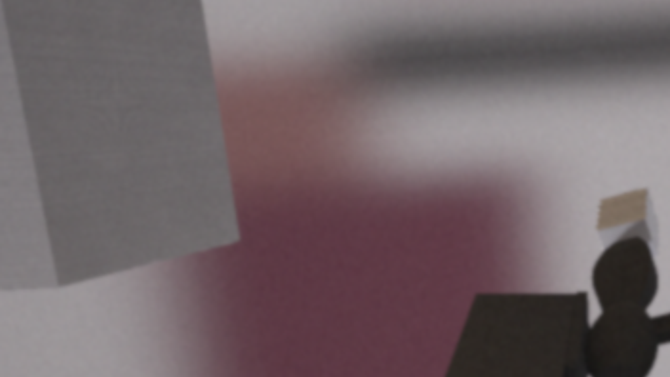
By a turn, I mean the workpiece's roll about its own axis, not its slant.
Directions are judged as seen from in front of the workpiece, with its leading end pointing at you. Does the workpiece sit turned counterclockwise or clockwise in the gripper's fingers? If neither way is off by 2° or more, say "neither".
clockwise
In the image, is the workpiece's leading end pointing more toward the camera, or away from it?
away
